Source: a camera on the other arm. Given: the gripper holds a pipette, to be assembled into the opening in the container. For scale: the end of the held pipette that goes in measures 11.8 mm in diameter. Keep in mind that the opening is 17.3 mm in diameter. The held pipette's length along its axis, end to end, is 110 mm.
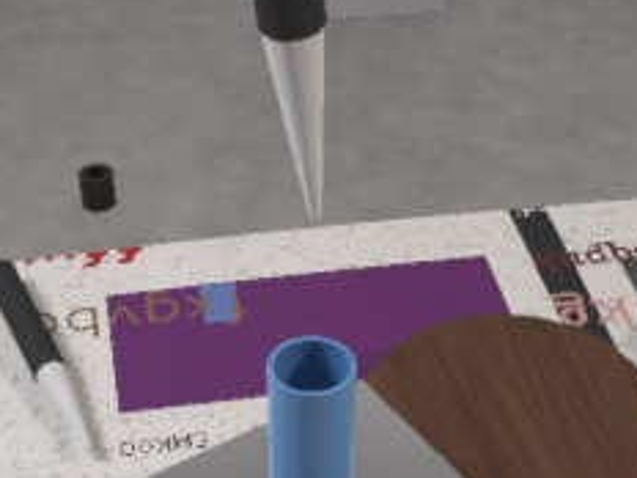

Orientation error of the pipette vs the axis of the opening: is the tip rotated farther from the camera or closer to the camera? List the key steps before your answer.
If it were straight, the pipette would be seen about 55° from end-on
It's seen about 57° from end-on
Its upper end leans 57 - 55 = 2° farther from the camera, so its tip points closer to the camera
Answer: Closer

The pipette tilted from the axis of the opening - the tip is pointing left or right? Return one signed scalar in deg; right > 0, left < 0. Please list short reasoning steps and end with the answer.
Tip at (315, 216)
30 mm back along its center line: (299, 85)
If it were straight, that would be at (315, 87)
The difference has a component of 16.1 px left
At about 5.31 px/mm, that's 16.1 / 5.31 = 3.0 mm
Its upper end leans asin(3.0 / 30) = 6° that way, so its tip points right
Answer: 6

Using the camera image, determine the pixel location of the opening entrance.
(311, 365)

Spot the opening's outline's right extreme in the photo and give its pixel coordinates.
(350, 365)

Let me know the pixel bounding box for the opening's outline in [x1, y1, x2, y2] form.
[272, 340, 350, 391]

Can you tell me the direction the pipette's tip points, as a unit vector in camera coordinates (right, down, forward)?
[0.12, 0.72, 0.68]

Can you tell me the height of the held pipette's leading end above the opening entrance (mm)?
41.9 mm

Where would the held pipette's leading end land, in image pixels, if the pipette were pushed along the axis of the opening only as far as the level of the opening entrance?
(314, 371)
